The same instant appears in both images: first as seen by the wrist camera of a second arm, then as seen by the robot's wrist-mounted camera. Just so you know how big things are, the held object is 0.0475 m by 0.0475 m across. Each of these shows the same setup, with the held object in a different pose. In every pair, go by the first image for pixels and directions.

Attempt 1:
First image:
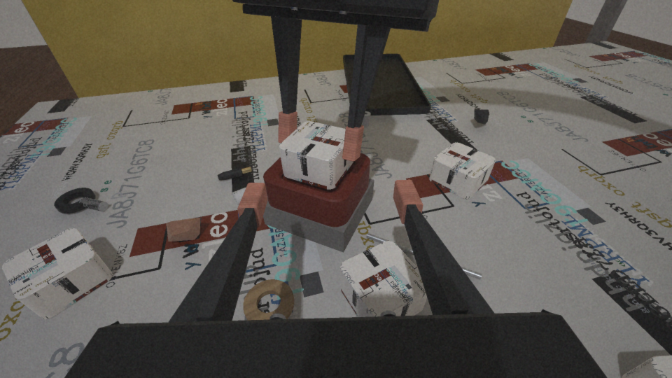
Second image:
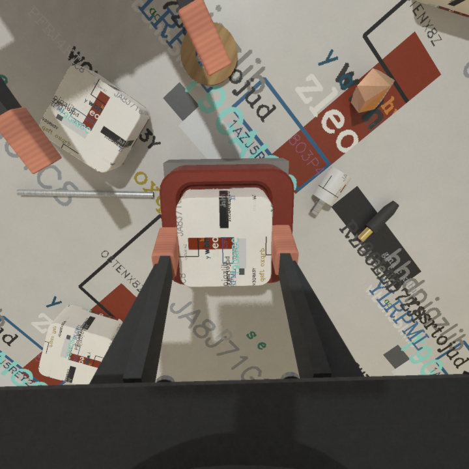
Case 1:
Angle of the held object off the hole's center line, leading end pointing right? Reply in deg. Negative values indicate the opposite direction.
0

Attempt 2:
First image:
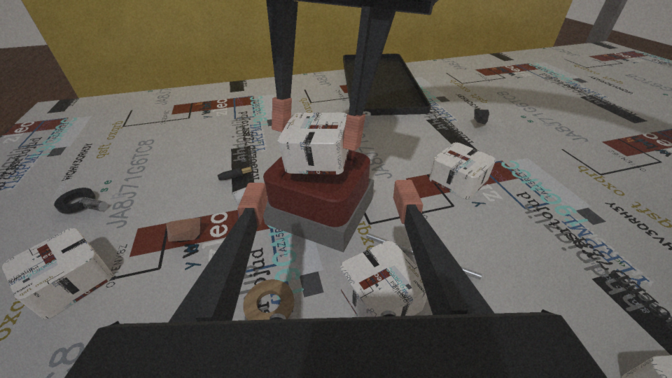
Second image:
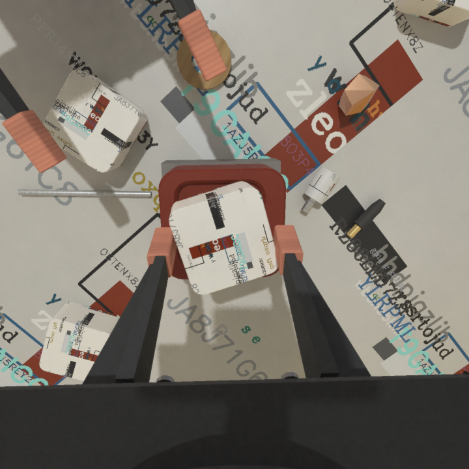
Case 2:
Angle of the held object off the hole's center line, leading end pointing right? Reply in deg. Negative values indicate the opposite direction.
4

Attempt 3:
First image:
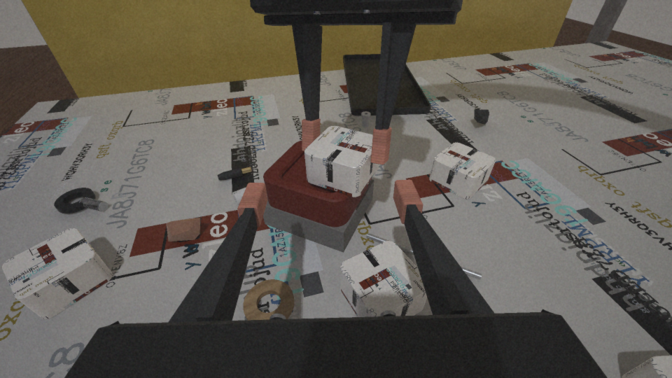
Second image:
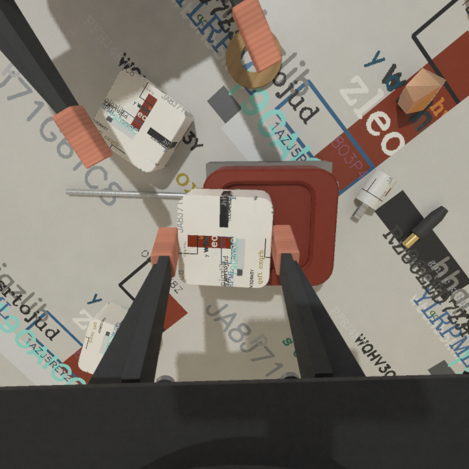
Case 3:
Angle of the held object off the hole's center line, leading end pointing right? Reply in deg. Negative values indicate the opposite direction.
0
